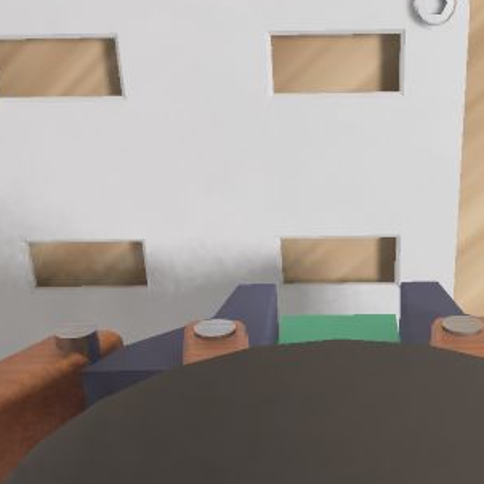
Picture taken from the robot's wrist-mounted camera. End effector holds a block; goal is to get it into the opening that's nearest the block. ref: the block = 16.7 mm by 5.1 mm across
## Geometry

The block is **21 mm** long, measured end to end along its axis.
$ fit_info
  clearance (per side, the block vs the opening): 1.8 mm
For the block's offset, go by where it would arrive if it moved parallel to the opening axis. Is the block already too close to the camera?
No
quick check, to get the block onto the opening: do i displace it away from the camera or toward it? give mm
toward the camera, 1.6 mm
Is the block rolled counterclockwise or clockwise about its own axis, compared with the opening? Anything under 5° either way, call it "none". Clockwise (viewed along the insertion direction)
none
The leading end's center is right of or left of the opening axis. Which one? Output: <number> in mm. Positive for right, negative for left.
-0.1
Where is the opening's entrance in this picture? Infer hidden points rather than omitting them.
(338, 263)
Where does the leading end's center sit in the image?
(339, 328)
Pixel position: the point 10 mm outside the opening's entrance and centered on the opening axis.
(339, 283)
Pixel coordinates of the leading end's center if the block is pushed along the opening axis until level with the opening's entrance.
(338, 271)
